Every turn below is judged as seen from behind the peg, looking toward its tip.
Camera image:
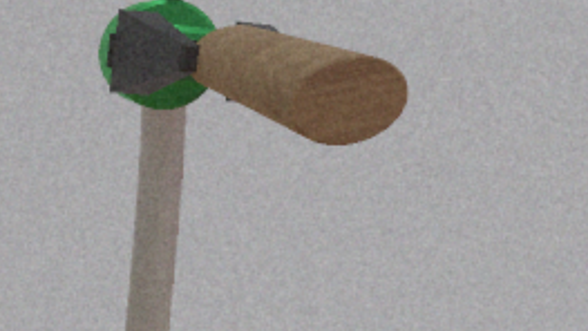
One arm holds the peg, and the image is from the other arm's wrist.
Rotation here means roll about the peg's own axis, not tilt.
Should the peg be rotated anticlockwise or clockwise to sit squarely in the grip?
Anticlockwise
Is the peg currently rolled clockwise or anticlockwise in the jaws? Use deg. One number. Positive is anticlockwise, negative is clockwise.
-19.0
